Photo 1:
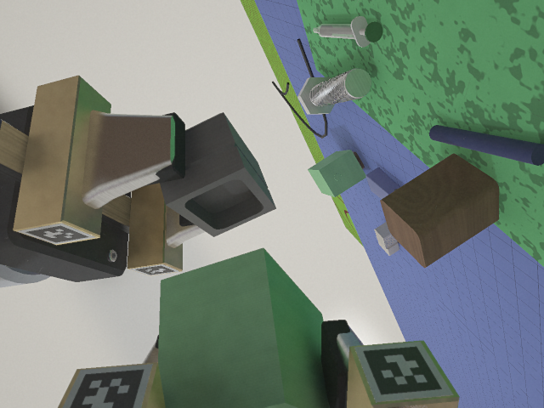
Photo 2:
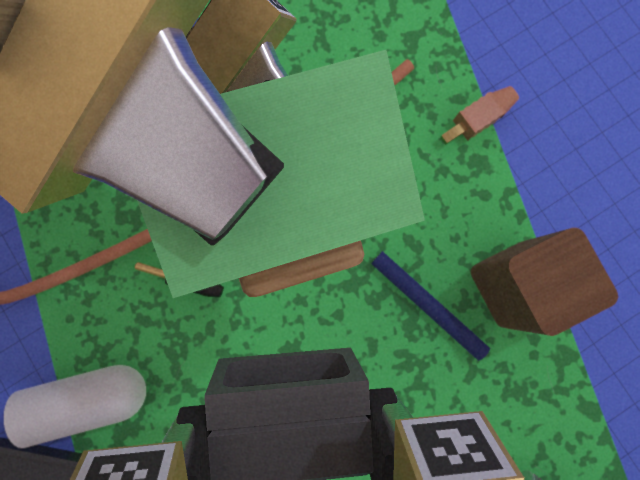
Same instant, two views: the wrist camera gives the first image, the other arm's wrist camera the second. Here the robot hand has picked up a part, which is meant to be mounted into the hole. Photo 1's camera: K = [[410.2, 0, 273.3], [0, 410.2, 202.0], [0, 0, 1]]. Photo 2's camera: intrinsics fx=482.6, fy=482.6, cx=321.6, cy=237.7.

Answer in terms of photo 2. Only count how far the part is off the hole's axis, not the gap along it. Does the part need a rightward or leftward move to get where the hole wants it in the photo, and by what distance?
Leftward, 5.7 mm
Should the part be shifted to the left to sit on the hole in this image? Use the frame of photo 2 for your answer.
Yes
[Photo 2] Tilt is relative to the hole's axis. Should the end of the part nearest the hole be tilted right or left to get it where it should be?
left
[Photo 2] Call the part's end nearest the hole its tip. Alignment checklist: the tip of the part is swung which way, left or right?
right
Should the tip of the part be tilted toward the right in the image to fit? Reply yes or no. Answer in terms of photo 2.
no
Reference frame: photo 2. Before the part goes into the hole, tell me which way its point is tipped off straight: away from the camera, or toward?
Away
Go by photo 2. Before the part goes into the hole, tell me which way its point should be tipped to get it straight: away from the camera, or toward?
Toward
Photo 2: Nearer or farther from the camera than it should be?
nearer
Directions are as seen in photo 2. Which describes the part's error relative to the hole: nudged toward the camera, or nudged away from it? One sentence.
It's nudged toward the camera.
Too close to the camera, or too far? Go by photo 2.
Too close.
